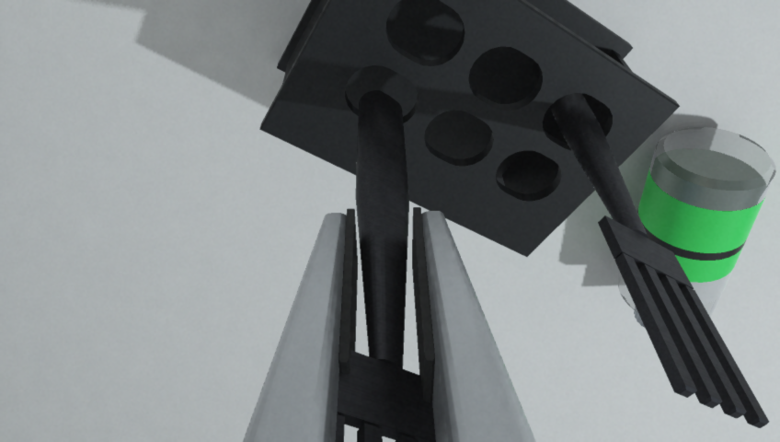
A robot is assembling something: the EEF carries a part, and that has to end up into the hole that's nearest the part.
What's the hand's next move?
It's lined up and straight, so guide it straight in.
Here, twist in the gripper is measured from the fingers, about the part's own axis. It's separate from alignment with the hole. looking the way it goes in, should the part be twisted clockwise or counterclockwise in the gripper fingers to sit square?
counterclockwise
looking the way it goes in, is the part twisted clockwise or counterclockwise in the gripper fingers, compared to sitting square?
clockwise
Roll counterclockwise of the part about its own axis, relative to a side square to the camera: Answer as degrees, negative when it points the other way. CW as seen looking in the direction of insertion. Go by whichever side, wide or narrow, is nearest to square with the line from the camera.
-32.0
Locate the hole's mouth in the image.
(381, 97)
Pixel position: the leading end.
(380, 100)
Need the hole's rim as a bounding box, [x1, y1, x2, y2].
[344, 65, 418, 127]
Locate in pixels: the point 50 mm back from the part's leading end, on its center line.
(383, 235)
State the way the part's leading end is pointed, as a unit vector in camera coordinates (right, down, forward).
[-0.02, -0.63, 0.78]
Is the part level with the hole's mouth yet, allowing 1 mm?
yes
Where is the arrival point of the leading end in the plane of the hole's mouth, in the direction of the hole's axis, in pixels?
(380, 100)
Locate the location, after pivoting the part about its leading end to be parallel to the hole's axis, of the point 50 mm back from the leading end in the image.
(382, 236)
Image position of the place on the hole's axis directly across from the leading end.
(381, 97)
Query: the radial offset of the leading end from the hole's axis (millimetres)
0.7 mm
